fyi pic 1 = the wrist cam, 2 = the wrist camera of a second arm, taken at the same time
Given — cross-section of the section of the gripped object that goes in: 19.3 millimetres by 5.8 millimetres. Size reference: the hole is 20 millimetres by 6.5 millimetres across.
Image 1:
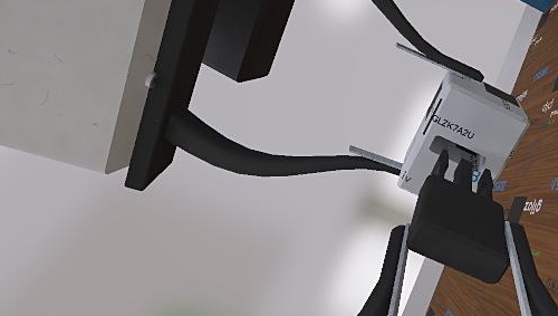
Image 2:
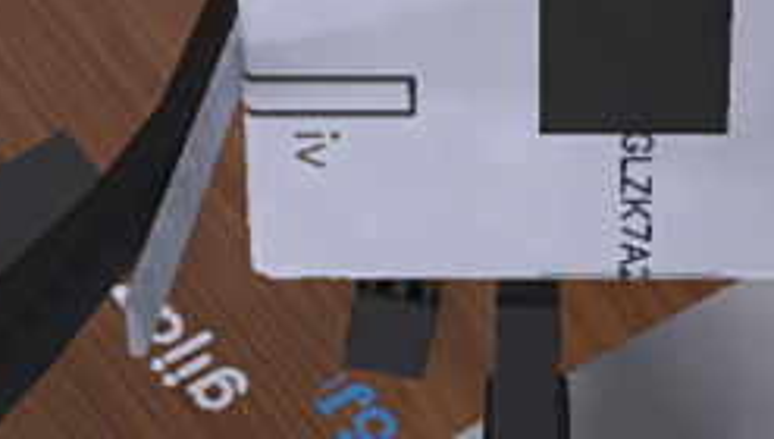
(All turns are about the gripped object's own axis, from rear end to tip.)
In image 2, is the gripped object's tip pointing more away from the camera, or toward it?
toward
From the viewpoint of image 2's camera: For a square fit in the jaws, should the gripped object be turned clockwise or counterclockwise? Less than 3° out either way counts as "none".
clockwise
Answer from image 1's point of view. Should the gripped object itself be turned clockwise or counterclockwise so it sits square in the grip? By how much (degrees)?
counterclockwise, 27°
